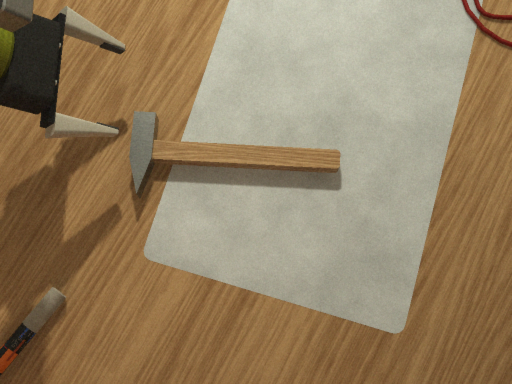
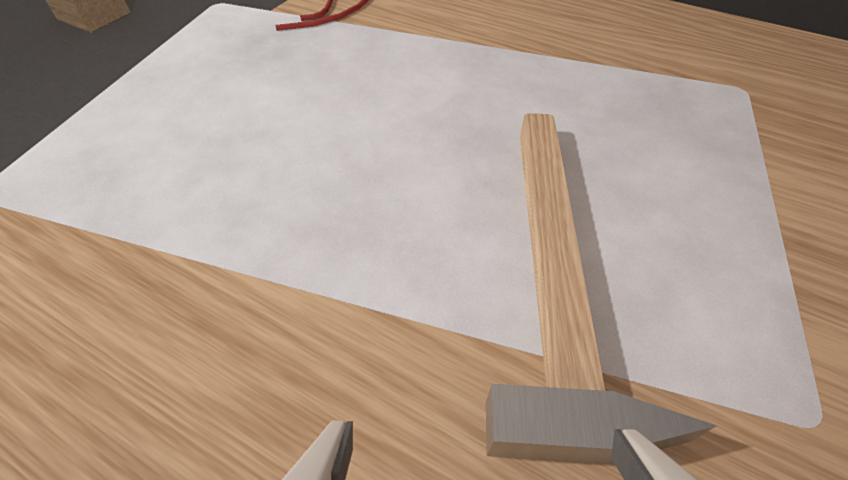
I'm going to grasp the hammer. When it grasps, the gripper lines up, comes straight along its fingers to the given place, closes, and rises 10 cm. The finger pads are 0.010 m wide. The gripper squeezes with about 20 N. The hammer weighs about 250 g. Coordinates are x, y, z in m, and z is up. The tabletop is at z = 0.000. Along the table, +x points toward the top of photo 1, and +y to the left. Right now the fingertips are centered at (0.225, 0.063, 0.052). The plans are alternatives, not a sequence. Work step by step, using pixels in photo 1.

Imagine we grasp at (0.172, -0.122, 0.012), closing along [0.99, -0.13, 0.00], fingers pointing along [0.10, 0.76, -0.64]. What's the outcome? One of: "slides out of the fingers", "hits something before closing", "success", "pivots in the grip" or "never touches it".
Open fingertips: (315, 196) and (323, 121)
Their height above the table: 0.012 m
Way in: clear.
The fingers overlap it by 0.011 m from their tips.
Width at the pads: 0.019 m
Once gripped, the pads press on it about 5° from head-on.
Weight: about 250 g
Center of mass: (156, 148)
That's more twist than the pads can resist.
Answer: pivots in the grip

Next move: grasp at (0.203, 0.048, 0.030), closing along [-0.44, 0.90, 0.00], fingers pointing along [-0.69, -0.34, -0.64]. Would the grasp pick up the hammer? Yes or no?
Open fingertips: (103, 137) and (176, 104)
Their height above the table: 0.030 m
Way in: clear.
Between the pads: nothing. They close 0.007 m to the side of it.
Answer: No

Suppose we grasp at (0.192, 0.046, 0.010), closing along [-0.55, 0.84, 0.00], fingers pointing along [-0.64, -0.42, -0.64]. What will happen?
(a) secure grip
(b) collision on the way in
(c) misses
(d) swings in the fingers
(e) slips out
Open fingertips: (111, 160) and (178, 119)
Their height above the table: 0.010 m
Way in: clear.
The fingers overlap it by 0.022 m from their tips.
Width at the pads: 0.036 m
Once gripped, the pads press on it head-on.
Weight: about 250 g
Center of mass: (156, 148)
The pads can hold that.
Answer: a
